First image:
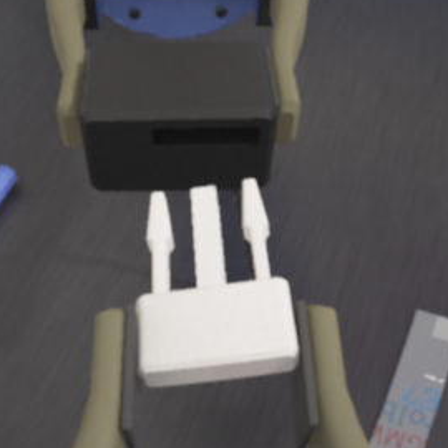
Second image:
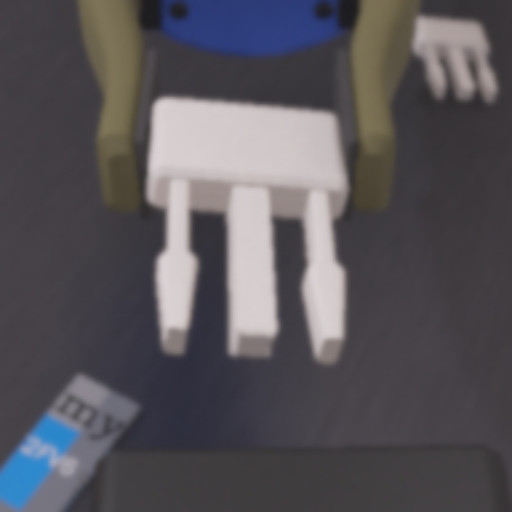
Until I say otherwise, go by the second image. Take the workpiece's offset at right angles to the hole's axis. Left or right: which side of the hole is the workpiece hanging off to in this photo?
right
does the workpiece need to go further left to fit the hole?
yes
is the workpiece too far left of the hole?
no
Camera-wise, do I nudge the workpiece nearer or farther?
farther
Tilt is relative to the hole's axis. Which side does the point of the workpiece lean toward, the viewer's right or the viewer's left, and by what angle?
The viewer's right, 1.5°
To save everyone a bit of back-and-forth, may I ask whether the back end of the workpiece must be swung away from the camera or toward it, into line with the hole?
Away
